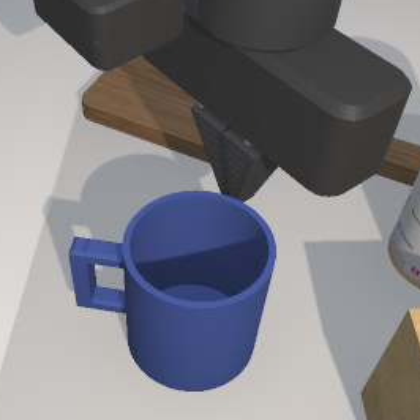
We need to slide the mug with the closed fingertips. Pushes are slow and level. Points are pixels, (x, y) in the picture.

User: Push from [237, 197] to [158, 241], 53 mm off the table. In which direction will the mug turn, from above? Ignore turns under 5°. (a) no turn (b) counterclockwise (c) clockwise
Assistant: b
